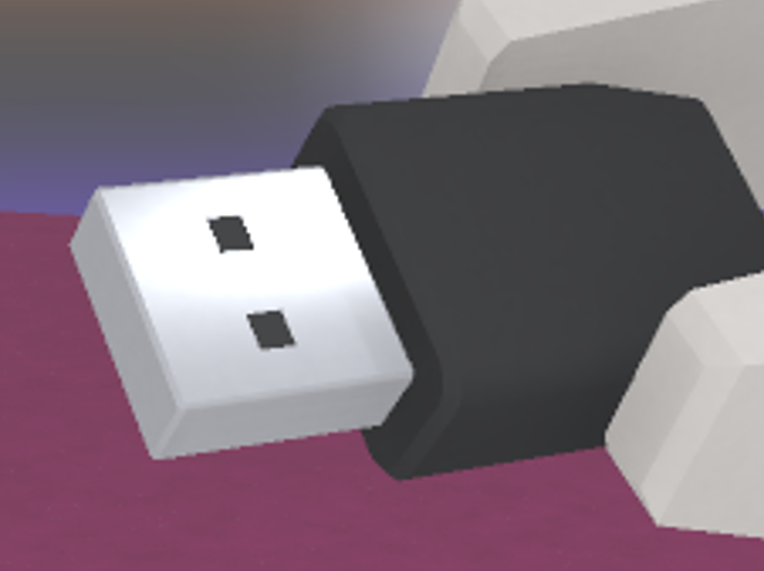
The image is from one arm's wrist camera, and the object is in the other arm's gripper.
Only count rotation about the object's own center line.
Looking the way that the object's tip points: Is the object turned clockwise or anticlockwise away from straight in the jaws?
anticlockwise
